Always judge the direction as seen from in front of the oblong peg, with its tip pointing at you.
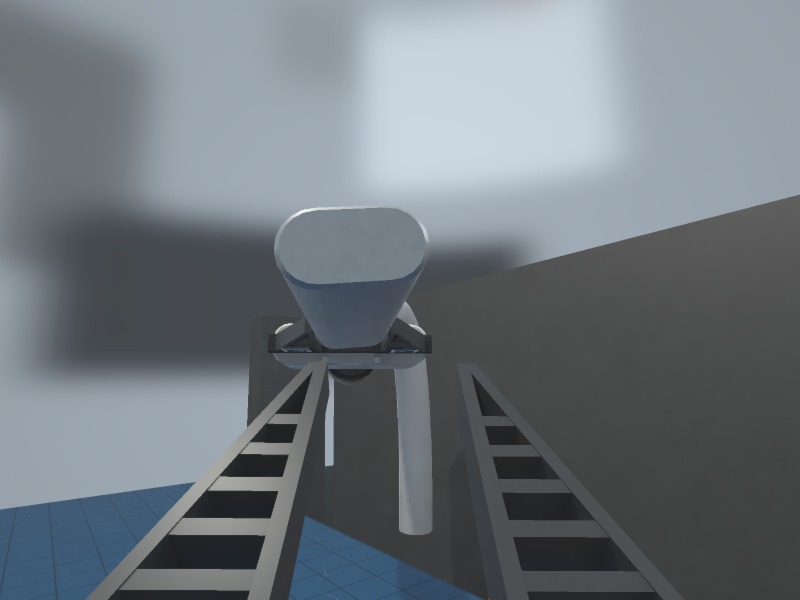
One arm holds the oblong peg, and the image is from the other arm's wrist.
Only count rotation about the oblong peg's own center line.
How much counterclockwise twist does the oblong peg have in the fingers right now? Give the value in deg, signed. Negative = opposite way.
5
